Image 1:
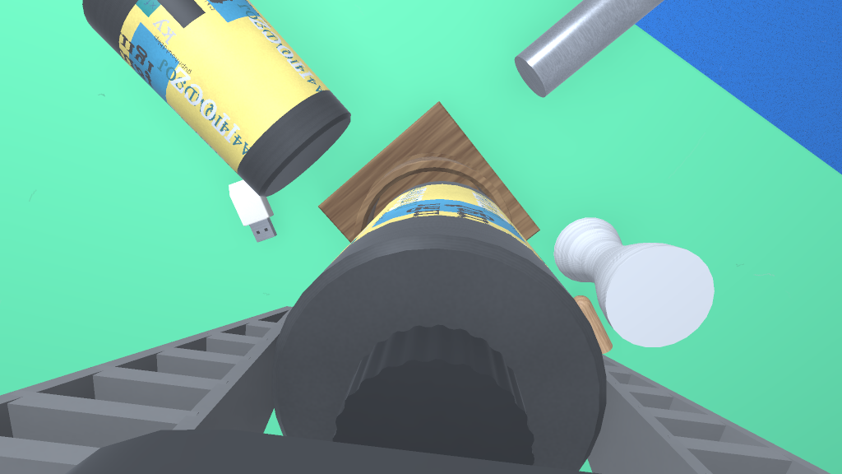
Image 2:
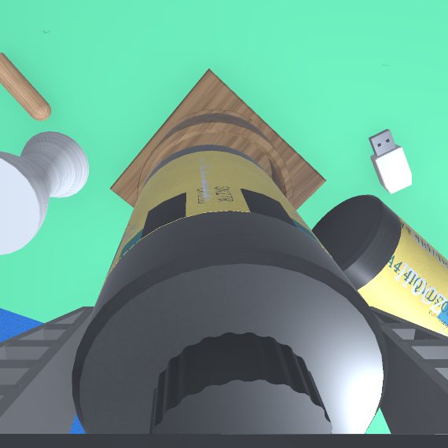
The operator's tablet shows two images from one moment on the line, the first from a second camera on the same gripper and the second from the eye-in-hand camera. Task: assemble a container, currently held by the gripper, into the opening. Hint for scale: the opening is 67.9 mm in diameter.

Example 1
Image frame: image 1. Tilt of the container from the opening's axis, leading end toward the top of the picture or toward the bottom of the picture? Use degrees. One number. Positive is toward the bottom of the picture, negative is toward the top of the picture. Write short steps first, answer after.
Leading end at (441, 252)
50 mm back along its center line: (439, 292)
If it were straight, that would be at (449, 293)
The difference has a component of 1.4 px toward the top of the picture
At about 2.88 px/mm, that's 1.4 / 2.88 = 0.5 mm
Its tail end leans asin(0.5 / 50) = 1° that way, so its leading end points toward the bottom of the picture
Final answer: 1
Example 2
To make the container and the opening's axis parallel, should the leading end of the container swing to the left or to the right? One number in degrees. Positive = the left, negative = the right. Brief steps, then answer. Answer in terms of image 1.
Leading end at (441, 252)
50 mm back along its center line: (439, 292)
If it were straight, that would be at (449, 293)
The difference has a component of 9.8 px to the left
At about 3.05 px/mm, that's 9.8 / 3.05 = 3.2 mm
Its tail end leans asin(3.2 / 50) = 4° that way, so its leading end points to the right
Final answer: 4
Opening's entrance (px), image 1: (433, 241)
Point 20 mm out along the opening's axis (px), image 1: (435, 252)
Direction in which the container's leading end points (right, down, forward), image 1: [0.06, -0.22, 0.97]
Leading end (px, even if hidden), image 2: (208, 213)
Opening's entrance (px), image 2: (214, 201)
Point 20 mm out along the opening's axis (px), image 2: (214, 215)
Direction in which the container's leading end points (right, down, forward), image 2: [-0.06, -0.35, 0.93]
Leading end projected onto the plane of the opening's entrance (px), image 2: (209, 201)
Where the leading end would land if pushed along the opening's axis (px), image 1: (439, 242)
